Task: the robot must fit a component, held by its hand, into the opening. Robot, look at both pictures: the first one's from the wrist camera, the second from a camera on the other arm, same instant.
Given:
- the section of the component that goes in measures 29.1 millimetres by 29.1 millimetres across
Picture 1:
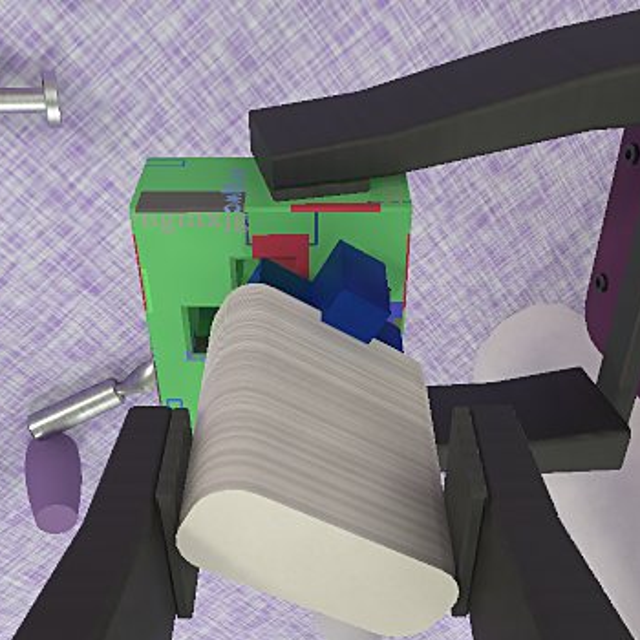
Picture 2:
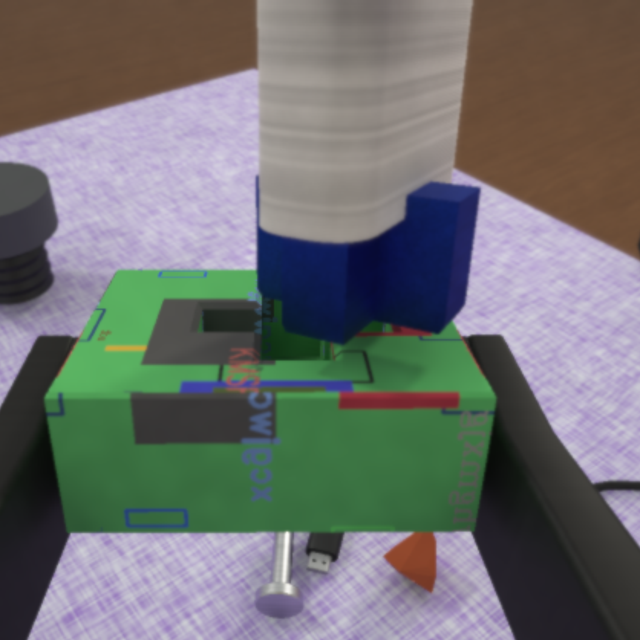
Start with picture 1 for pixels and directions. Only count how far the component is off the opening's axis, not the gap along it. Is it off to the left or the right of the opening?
right
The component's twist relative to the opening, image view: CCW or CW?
CW
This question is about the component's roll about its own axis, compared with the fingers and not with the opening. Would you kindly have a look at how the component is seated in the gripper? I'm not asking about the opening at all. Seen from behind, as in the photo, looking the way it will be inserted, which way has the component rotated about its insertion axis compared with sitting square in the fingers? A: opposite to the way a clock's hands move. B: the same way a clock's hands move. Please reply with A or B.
B
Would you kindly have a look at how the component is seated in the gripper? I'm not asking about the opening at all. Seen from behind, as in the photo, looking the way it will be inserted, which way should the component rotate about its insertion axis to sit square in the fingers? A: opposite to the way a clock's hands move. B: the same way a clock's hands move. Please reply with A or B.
A
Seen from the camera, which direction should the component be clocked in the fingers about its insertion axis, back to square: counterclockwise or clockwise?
counterclockwise
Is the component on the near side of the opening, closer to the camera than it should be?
Yes
